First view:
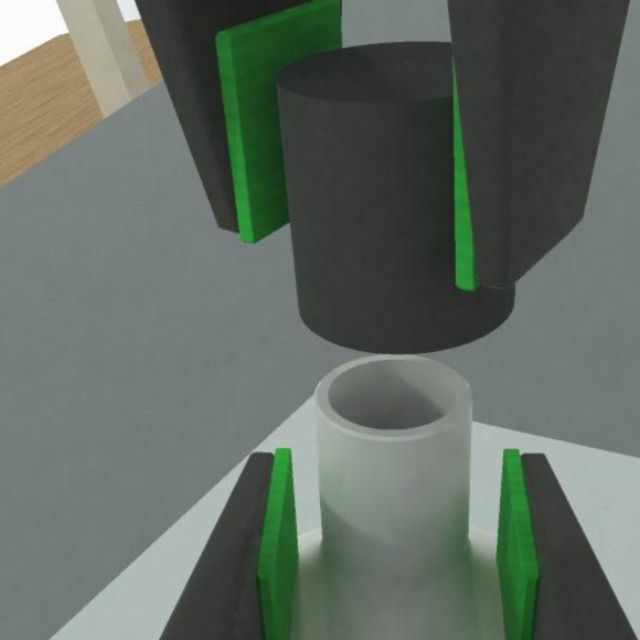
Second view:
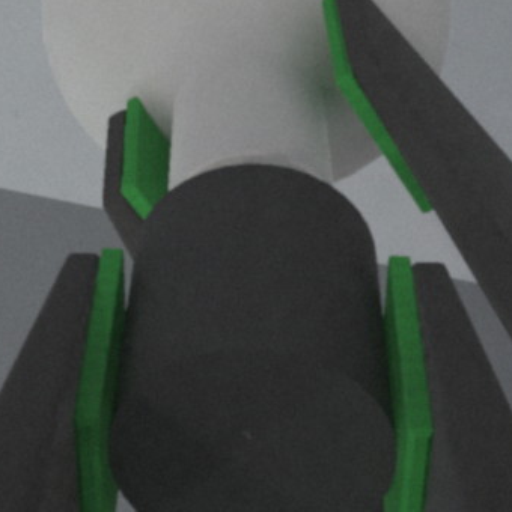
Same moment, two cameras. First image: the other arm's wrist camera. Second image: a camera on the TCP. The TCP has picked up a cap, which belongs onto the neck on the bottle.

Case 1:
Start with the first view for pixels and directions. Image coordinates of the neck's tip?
(392, 392)
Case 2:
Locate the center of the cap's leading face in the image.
(405, 302)
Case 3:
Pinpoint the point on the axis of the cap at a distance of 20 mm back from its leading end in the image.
(398, 109)
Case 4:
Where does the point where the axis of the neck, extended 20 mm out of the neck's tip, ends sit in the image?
(389, 214)
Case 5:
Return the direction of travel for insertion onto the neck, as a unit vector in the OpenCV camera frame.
[0.03, 0.87, 0.49]
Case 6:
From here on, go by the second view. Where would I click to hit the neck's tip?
(252, 222)
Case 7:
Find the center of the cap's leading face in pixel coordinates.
(255, 261)
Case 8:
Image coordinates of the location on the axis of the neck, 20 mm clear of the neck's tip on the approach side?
(255, 364)
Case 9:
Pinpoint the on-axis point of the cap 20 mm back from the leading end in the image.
(252, 422)
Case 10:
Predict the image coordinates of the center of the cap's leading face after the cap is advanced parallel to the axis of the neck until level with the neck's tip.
(253, 200)
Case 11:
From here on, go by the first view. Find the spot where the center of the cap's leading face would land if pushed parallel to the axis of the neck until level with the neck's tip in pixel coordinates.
(406, 381)
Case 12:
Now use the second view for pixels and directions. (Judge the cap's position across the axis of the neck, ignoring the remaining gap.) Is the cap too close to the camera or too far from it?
Too close
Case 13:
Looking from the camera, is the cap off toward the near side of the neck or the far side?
Near side
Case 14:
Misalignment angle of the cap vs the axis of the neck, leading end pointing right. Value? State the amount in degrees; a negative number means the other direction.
1.7
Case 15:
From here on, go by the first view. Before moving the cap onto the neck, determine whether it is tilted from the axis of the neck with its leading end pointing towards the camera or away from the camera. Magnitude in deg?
towards, 0.7°
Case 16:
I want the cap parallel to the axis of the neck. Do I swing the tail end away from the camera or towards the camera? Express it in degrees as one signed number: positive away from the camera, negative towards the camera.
-0.7
